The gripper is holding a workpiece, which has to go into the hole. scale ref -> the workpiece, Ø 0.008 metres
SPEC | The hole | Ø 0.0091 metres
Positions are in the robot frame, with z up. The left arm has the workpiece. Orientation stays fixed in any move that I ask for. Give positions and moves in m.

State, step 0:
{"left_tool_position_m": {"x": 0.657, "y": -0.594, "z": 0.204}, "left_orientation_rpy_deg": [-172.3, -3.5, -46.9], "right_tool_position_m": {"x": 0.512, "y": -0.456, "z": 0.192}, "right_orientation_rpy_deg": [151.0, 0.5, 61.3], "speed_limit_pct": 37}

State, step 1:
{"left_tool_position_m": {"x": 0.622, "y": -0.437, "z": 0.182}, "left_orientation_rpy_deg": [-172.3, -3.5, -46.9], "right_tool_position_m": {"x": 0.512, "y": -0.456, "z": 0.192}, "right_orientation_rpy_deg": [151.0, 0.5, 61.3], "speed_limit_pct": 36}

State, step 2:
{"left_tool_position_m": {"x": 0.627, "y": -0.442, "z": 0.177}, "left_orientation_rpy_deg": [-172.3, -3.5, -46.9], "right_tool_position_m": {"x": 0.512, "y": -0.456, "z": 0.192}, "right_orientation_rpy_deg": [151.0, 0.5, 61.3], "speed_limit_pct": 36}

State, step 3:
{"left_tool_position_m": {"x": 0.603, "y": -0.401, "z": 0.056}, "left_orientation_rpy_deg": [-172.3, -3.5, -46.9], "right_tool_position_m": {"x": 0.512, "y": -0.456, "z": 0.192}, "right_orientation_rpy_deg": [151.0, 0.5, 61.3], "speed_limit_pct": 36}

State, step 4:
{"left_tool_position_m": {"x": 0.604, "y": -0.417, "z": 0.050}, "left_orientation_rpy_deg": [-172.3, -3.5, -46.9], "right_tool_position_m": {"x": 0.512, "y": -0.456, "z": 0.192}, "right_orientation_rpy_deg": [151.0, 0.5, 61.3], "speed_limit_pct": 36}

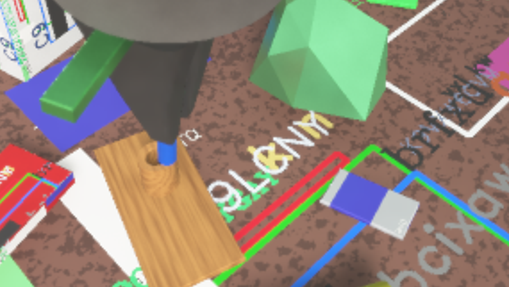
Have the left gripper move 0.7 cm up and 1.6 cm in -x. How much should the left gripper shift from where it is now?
{"x": -0.016, "y": 0.000, "z": 0.007}
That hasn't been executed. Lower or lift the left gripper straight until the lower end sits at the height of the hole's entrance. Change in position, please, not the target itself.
{"x": 0.000, "y": 0.000, "z": -0.001}
